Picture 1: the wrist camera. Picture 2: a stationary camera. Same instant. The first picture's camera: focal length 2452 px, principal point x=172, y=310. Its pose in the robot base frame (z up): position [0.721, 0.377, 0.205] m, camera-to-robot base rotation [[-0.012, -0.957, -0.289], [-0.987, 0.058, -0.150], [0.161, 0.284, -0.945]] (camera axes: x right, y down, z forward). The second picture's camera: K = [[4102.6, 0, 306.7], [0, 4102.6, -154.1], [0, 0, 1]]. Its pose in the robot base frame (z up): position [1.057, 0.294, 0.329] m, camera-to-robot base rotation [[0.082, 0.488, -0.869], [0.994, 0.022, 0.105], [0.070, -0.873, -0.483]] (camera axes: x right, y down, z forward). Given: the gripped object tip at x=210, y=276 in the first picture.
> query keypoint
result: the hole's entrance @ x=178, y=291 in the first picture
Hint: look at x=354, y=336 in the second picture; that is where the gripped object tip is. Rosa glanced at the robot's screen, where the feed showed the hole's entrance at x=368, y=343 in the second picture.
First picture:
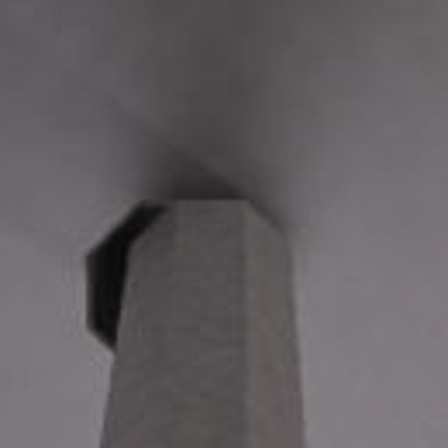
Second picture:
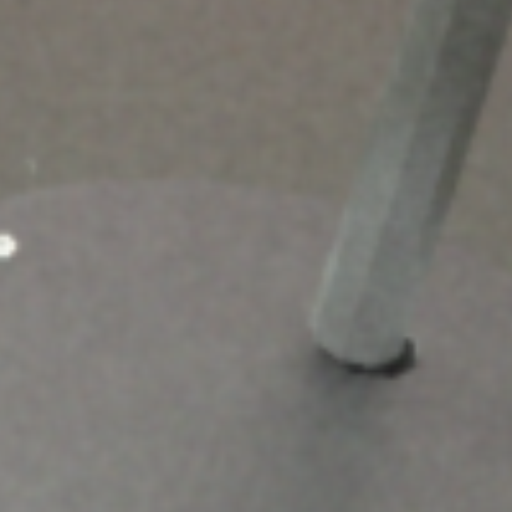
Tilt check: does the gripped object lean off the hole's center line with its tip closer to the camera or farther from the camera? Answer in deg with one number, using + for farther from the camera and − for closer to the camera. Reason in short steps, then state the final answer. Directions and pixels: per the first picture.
Tip at x=210, y=276
30 mm back along its center line: x=204, y=431
If it were straight, that would be at x=214, y=431
The difference has a component of 0.7 px farther from the camera
At about 17.56 px/mm, that's 0.7 / 17.56 = 0.0 mm
Its rear end leans asin(0.0 / 30) = 0° that way
Answer: 0
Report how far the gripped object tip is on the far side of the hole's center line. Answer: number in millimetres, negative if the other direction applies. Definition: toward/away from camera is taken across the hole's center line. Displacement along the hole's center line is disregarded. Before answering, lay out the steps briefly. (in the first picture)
The first picture: tip at x=210, y=276, hole at x=178, y=291
The second picture: tip at x=354, y=336, hole at x=368, y=343
Let g be the gap along the axis, d the offset away from the first picture's camera, and s the offset to the right in the first picture
s ≈ 2.1 mm
In the first picture it looks -1.0 mm out along the axis: 0.28 g + 0.96 d - 0.02 s = -1.0
In the second picture it looks 0.3 mm out along the axis: 0.83 g + 0.54 d - 0.14 s = 0.3
Solving: g = 1.7 mm, d = -1.5 mm
Answer: -1.5
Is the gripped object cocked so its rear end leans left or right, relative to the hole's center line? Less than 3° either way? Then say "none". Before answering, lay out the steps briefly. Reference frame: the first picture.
Tip at x=210, y=276
30 mm back along its center line: x=204, y=431
If it were straight, that would be at x=214, y=431
The difference has a component of 9.4 px left
At about 18.62 px/mm, that's 9.4 / 18.62 = 0.5 mm
Its rear end leans asin(0.5 / 30) = 1° that way, so its tip points right
Answer: none
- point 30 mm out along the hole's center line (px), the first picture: x=174, y=446
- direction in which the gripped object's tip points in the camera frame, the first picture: [0.03, -0.29, 0.96]
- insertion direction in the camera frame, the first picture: [0.01, -0.29, 0.96]
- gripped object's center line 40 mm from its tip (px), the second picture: x=449, y=46
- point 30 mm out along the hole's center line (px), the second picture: x=433, y=128
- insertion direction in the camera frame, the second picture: [-0.24, 0.86, 0.46]
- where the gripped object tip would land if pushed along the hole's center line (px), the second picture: x=351, y=348
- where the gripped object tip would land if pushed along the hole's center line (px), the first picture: x=210, y=269
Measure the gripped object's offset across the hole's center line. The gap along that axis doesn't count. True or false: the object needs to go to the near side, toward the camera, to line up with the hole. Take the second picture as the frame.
False
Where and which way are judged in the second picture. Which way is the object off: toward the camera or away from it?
Toward the camera, 2.0 mm.
